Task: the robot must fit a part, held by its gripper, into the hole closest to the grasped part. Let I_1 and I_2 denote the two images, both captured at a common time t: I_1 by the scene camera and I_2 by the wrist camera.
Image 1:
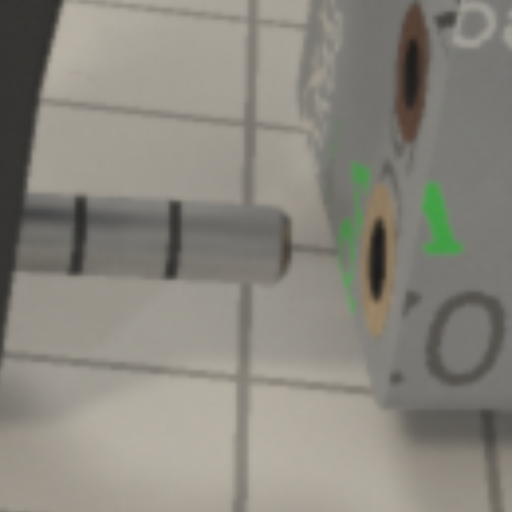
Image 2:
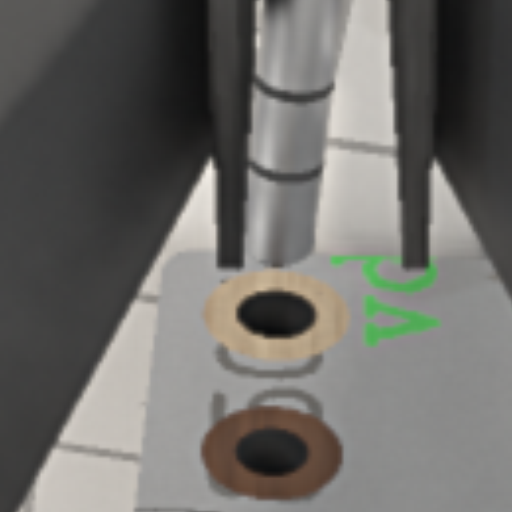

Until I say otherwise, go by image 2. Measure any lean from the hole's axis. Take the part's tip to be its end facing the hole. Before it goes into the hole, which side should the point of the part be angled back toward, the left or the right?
It should be angled back toward the right.
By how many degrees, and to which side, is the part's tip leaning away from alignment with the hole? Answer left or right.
3 degrees, left
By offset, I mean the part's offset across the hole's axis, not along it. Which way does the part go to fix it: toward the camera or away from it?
Away from the camera, 1.3 mm.
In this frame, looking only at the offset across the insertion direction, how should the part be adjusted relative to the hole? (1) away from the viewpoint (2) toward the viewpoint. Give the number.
1
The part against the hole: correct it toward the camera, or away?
away
